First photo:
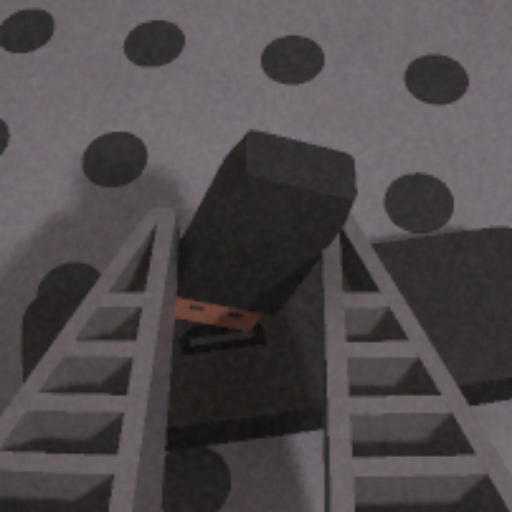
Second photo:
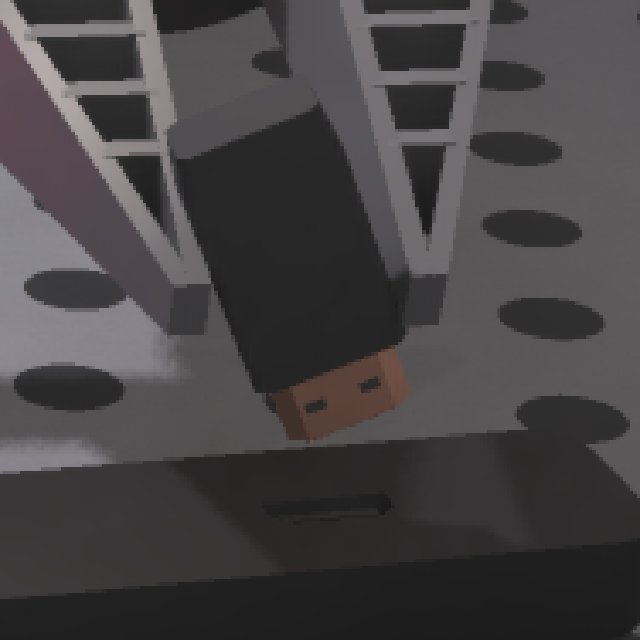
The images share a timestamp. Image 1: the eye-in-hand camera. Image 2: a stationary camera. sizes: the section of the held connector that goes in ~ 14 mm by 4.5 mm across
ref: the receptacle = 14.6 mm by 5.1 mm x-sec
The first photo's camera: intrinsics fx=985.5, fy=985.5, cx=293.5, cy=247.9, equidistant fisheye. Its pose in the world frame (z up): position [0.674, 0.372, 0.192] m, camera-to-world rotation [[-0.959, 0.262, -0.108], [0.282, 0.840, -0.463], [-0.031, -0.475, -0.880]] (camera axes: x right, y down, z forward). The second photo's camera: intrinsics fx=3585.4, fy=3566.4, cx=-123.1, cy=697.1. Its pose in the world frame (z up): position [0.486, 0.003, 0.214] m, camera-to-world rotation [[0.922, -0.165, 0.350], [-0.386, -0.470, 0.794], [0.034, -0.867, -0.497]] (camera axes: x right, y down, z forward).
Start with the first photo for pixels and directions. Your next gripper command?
Swing the held connector's rear end 25° to the left, pivoting on its tip. Roll it 8° anticlockwise, as seen from its rear end. Shift the held connector 1.2 mm to the right. Then guide it straight in.
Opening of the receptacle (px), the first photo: (221, 336)
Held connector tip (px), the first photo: (208, 312)
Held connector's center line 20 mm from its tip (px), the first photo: (250, 245)
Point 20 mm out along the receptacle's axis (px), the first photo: (208, 283)
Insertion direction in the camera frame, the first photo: [0.03, 0.47, 0.88]
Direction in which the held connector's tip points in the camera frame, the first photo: [-0.37, 0.53, 0.76]
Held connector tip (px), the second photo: (349, 415)
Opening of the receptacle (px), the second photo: (330, 508)
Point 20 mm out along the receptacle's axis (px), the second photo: (348, 341)
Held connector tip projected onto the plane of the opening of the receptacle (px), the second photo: (339, 506)
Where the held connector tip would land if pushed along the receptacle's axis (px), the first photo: (215, 339)
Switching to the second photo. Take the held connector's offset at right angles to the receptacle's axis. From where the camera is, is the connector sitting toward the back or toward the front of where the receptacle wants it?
back
